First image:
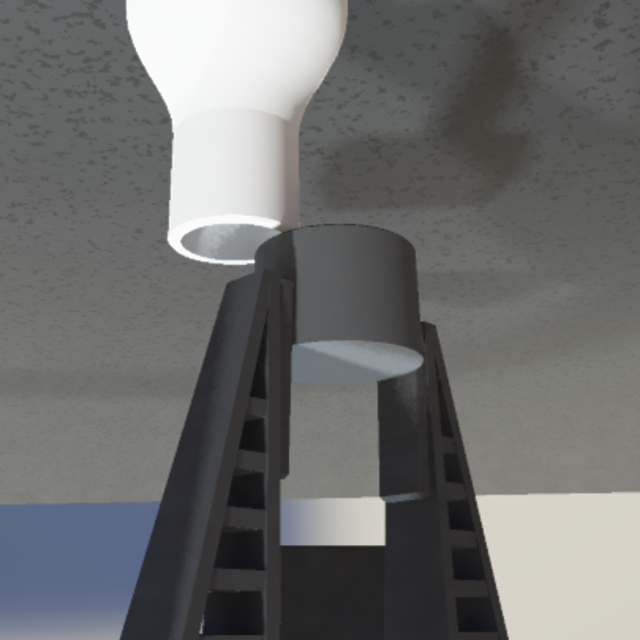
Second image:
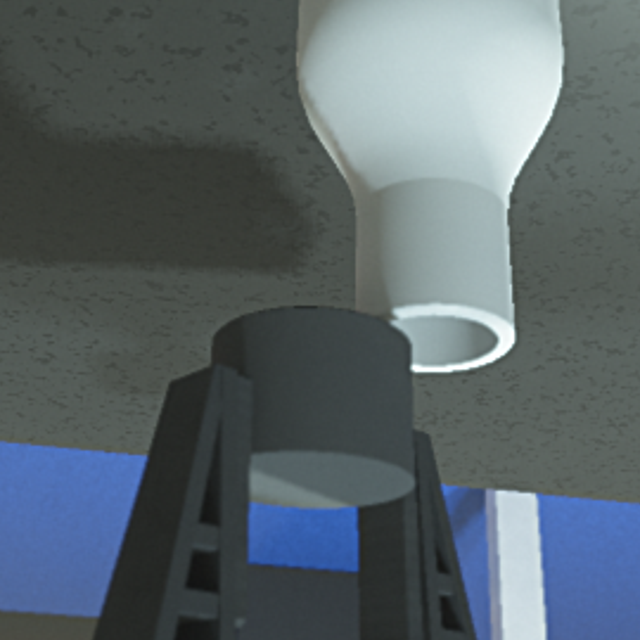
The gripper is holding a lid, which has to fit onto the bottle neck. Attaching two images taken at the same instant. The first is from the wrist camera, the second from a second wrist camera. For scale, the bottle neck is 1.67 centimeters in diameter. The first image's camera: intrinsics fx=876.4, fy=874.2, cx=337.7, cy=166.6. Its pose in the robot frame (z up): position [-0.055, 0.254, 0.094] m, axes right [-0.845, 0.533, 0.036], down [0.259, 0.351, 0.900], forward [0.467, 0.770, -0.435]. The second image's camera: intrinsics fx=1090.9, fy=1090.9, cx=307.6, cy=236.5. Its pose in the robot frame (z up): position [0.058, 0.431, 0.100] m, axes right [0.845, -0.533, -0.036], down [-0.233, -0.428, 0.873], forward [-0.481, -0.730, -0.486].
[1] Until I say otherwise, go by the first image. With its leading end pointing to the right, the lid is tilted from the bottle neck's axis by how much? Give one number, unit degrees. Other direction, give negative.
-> 1
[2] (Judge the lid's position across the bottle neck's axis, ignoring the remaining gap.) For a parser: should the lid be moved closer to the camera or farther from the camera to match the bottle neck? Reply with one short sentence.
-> It should be moved closer to the camera.
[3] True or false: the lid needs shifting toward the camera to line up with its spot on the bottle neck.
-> True
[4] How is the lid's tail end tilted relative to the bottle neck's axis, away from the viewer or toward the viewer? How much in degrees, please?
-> toward, 1 deg
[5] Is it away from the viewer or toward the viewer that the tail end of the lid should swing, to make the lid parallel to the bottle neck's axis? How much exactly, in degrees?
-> away, 1 deg
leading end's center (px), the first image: (335,254)
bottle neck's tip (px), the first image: (234,242)
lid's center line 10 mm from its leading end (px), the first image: (337,330)
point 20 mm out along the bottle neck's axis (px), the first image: (232,402)
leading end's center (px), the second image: (311,345)
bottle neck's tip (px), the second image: (434,342)
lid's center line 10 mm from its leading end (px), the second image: (309,440)
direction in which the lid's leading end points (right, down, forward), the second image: [0.03, -0.89, 0.46]
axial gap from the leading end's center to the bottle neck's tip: 1.5 mm
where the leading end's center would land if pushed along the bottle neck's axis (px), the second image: (312,332)
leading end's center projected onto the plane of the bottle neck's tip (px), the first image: (334,243)
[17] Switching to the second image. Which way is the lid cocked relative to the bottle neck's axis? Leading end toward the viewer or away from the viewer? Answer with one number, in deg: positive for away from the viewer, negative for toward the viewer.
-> -1
